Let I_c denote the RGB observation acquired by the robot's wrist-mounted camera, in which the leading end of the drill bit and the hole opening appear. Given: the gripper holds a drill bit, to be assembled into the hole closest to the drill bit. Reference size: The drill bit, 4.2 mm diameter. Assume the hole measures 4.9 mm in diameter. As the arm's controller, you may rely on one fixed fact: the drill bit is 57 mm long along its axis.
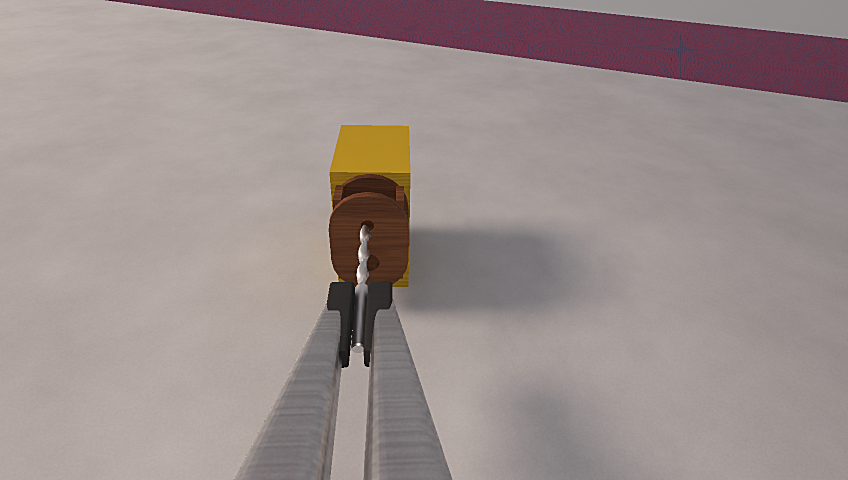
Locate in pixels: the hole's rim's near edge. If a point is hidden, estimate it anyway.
(367, 220)

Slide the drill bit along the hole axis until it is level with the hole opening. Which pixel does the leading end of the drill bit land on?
(366, 226)

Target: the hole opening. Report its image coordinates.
(367, 226)

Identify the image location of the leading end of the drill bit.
(365, 228)

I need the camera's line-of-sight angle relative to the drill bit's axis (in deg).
37

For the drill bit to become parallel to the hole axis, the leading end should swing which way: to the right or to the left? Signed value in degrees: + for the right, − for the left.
1

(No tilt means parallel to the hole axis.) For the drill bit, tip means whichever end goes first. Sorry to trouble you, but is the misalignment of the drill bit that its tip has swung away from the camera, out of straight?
No

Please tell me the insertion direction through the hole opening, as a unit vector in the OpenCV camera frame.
[-0.03, -0.57, 0.82]

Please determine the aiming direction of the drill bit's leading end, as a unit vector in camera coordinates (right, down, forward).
[-0.05, -0.62, 0.78]

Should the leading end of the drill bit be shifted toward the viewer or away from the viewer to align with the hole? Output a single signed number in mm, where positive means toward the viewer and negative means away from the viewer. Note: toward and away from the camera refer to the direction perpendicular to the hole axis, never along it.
0

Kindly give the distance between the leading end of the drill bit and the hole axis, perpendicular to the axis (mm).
1
